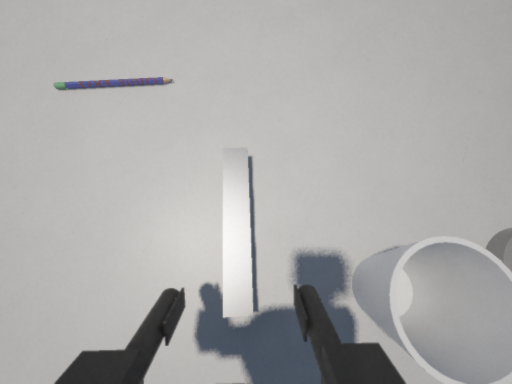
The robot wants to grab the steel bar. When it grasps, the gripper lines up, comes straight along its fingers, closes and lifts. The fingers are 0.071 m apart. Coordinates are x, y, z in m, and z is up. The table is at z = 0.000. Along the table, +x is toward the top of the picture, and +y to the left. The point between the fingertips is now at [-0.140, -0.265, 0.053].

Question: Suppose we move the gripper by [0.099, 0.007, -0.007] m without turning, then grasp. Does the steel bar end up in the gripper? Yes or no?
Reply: No

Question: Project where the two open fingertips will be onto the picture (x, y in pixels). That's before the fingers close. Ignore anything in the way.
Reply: [190, 161] and [277, 160]

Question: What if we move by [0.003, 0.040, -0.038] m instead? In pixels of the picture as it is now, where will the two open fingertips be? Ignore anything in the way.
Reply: [150, 283] and [236, 281]

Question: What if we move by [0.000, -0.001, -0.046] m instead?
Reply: [203, 286] and [285, 284]

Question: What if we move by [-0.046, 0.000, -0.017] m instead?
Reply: [187, 366] and [292, 363]

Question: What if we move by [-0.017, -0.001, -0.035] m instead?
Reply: [197, 311] and [287, 308]
